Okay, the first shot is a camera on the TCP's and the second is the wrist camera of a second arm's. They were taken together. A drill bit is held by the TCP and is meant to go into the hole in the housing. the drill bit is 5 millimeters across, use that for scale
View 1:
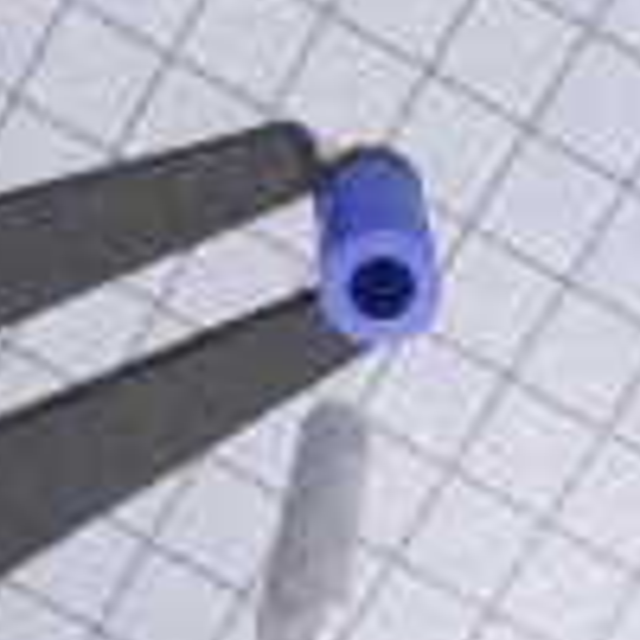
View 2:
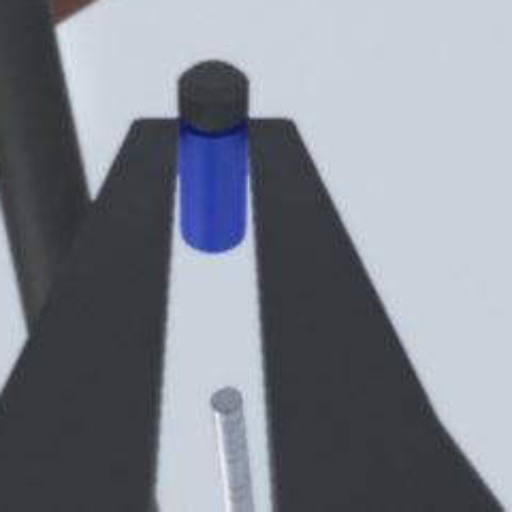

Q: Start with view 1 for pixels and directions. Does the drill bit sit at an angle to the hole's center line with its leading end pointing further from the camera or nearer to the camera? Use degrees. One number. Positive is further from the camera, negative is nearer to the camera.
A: +4
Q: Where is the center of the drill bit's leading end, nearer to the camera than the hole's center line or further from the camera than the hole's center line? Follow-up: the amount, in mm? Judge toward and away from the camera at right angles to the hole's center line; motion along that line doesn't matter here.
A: nearer, 0.6 mm
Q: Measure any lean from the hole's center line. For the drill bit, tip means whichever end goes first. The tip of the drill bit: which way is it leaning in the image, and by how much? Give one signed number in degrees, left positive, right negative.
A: -5°
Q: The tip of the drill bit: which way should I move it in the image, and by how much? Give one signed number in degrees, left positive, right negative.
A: 5°
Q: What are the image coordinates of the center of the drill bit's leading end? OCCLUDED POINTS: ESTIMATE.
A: [336, 432]
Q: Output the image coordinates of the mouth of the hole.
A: [381, 288]
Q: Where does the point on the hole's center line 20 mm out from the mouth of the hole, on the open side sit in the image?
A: [395, 382]
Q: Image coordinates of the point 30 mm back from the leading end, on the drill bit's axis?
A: [303, 609]
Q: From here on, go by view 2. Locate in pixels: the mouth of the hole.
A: [213, 228]
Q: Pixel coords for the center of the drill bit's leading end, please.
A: [226, 397]
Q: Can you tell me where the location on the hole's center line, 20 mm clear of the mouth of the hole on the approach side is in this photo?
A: [213, 330]
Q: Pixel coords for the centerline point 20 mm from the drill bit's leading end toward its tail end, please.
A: [237, 490]
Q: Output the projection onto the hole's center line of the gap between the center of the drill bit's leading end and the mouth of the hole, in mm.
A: 29.3 mm
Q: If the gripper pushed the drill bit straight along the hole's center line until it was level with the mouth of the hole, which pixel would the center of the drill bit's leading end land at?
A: [227, 249]
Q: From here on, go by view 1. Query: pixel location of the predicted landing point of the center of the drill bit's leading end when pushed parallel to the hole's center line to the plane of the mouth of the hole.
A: [324, 288]
